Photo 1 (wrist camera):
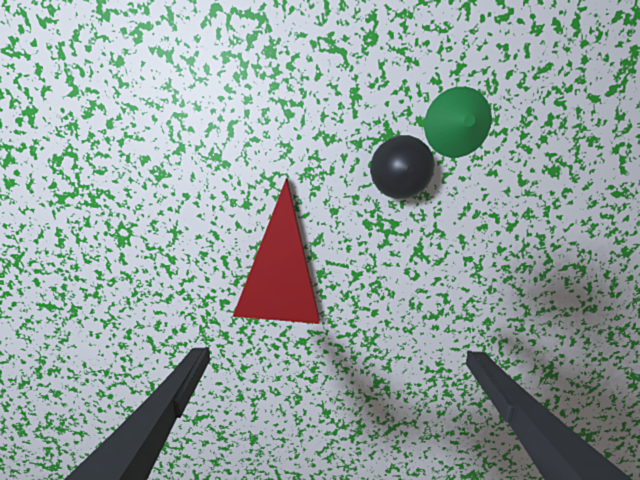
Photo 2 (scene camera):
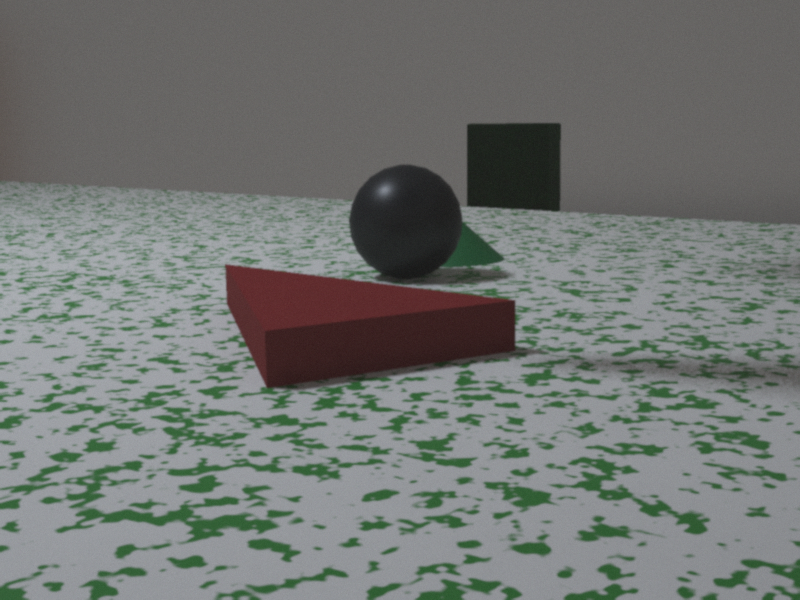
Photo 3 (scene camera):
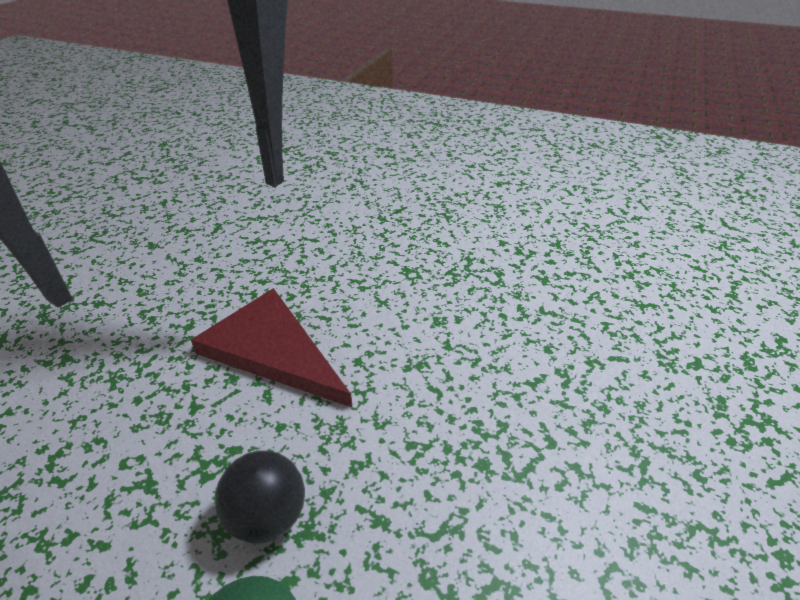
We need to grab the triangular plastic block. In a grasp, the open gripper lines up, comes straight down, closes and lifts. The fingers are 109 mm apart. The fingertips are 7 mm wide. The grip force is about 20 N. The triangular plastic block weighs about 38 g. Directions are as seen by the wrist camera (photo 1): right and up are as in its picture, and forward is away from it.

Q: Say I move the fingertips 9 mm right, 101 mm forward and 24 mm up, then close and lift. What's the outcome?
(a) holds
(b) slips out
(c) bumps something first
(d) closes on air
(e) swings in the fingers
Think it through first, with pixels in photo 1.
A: Open fingertips: (268, 272) and (415, 275)
Their height above the table: 5 mm
Way in: a finger hits the triangular plastic block at (265, 279).
Answer: c

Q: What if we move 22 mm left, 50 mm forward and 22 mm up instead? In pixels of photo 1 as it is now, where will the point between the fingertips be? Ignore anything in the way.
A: (295, 287)

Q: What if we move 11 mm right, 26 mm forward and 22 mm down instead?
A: (356, 379)
